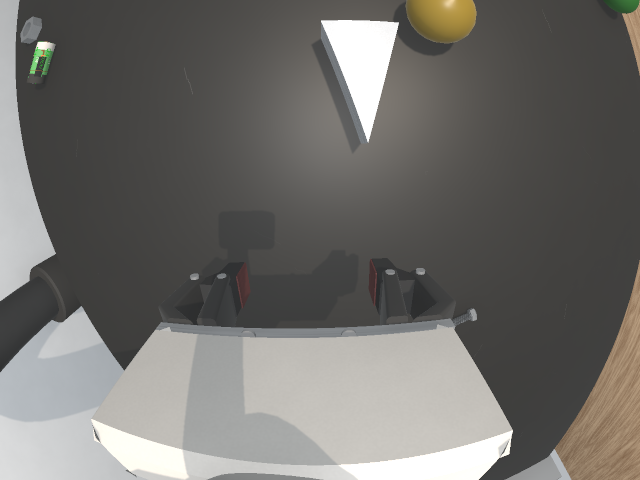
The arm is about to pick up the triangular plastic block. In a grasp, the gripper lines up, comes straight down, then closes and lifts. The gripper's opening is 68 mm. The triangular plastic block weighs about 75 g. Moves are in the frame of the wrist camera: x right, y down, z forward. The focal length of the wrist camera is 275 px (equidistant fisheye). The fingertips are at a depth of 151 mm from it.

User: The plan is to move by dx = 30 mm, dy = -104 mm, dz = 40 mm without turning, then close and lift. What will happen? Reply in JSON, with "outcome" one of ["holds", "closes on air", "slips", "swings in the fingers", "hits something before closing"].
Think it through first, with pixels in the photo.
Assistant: Open fingertips: (305, 127) and (395, 127)
Their height above the table: 11 mm
Way in: clear.
The fingers overlap it by 24 mm from their tips.
Width at the pads: 12 mm
Once gripped, the pads press on it about 15° from head-on.
Weight: about 75 g
Center of mass: (360, 65), 47 mm horizontally from the middle of where it's gripped
The pads can hold that.
Answer: {"outcome": "holds"}

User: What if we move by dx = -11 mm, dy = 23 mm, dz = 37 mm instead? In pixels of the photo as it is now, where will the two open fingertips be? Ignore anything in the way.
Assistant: (248, 302) and (343, 301)

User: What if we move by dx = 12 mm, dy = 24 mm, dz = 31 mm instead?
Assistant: (278, 306) and (378, 302)

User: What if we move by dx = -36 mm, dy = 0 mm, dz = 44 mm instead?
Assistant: (218, 268) and (308, 266)

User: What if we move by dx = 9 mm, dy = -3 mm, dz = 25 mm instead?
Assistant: (271, 267) and (375, 264)

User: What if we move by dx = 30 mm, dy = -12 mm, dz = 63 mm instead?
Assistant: (306, 251) and (392, 248)

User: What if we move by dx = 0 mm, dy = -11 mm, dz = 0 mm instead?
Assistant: (248, 258) and (369, 254)

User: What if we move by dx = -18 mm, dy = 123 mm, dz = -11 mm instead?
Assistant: (233, 452) and (334, 457)

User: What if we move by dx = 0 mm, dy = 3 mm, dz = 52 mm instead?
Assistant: (266, 272) and (356, 269)
